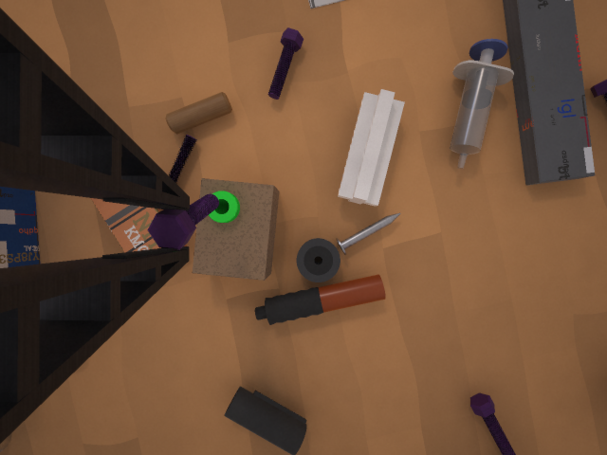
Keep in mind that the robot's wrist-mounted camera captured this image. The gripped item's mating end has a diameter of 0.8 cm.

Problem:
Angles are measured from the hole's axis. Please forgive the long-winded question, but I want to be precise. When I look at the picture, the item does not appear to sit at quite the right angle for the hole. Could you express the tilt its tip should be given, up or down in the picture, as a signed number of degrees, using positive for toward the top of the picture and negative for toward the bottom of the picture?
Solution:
-19°
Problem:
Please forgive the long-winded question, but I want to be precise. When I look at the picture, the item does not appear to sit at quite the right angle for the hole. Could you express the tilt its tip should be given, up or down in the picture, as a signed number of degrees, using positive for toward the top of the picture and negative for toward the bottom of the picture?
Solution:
-19°
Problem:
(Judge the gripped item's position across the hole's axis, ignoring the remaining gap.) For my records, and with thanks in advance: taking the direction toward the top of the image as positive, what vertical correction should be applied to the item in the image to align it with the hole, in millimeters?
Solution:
-1.1 mm
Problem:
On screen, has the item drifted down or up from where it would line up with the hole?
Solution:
Up
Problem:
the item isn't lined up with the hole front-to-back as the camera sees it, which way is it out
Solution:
forward, toward the camera
